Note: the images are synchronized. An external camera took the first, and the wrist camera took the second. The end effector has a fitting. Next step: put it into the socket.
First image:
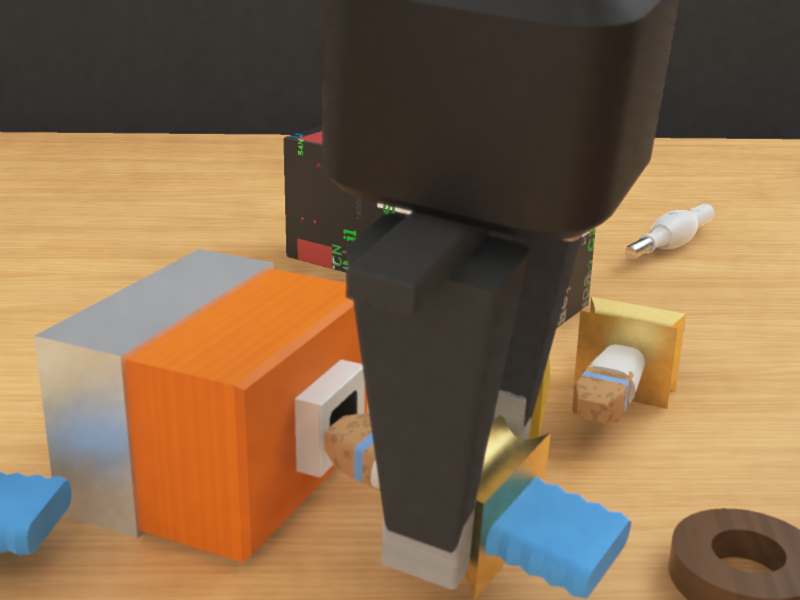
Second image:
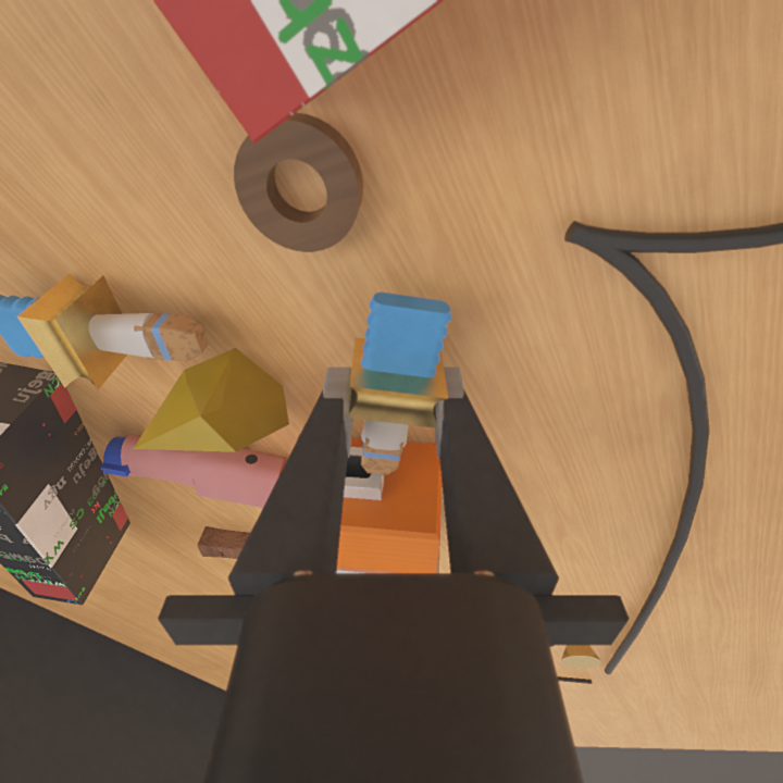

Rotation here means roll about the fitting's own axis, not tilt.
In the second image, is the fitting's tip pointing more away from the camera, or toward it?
Away

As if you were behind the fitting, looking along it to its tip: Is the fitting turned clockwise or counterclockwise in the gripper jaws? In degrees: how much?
0°
